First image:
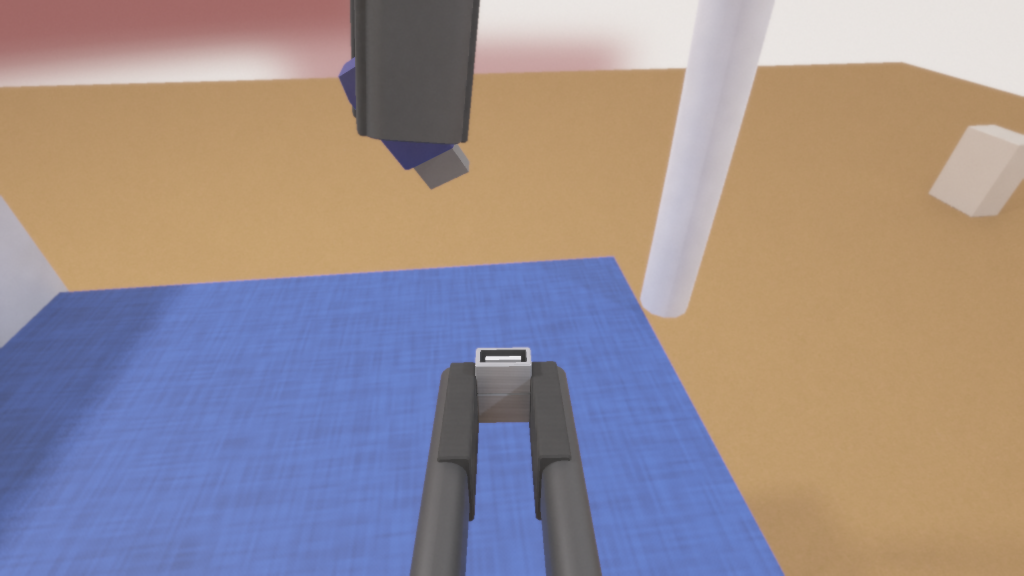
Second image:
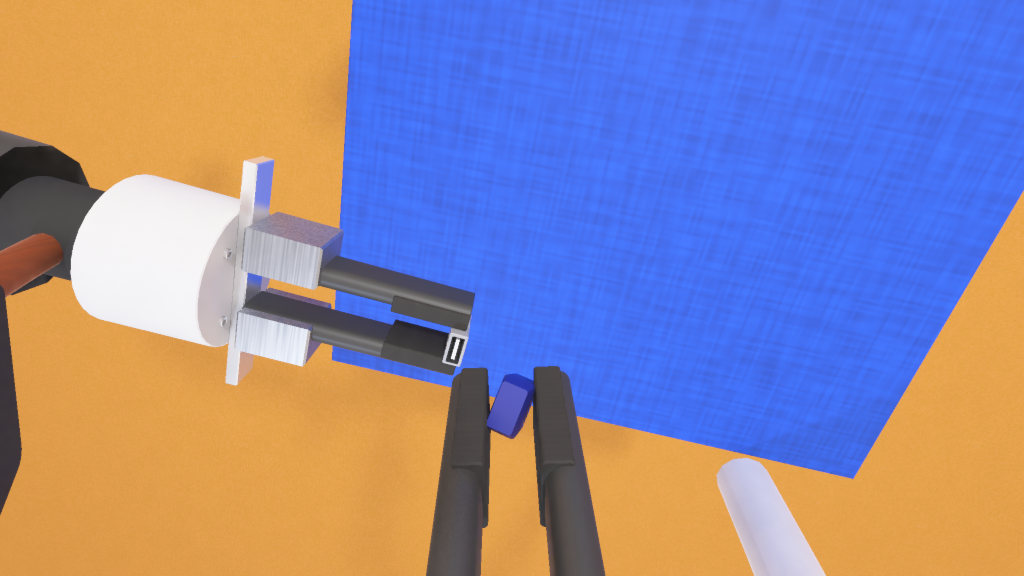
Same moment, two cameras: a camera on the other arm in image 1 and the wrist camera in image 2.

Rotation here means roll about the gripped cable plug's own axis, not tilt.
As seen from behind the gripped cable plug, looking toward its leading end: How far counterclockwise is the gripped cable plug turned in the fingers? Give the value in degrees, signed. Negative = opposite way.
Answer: -24.0
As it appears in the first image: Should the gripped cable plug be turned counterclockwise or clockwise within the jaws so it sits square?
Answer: Counterclockwise
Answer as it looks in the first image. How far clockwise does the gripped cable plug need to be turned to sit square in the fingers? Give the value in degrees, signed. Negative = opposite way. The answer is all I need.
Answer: -24.0
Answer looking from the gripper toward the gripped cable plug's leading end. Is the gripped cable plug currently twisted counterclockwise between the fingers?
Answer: No
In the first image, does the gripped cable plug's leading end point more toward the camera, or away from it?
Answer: Away
